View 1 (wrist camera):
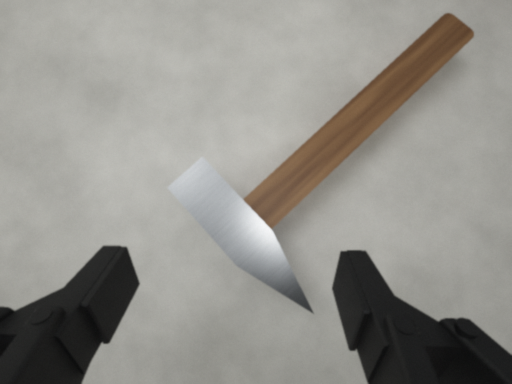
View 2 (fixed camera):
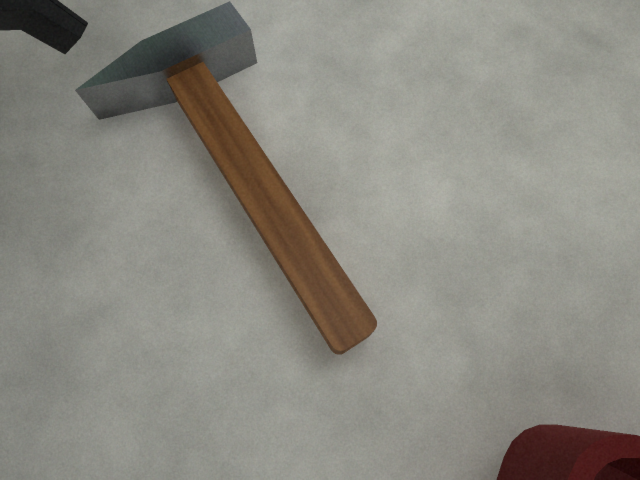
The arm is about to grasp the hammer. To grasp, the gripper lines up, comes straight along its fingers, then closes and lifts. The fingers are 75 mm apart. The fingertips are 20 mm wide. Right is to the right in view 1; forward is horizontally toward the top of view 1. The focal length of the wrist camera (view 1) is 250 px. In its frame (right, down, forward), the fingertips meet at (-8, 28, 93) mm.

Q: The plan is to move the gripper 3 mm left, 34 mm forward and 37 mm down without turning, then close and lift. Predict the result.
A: The fingers miss it, and close on air.

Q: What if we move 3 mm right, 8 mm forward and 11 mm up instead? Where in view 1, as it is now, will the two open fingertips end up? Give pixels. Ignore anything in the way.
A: (128, 245) and (353, 250)

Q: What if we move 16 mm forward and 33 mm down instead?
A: (169, 225) and (314, 228)

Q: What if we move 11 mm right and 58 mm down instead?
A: (200, 253) and (325, 255)

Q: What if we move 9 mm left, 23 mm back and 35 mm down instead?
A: (147, 304) and (298, 307)

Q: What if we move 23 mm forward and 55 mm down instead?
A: (182, 213) and (306, 215)

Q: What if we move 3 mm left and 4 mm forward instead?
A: (126, 253) and (326, 257)
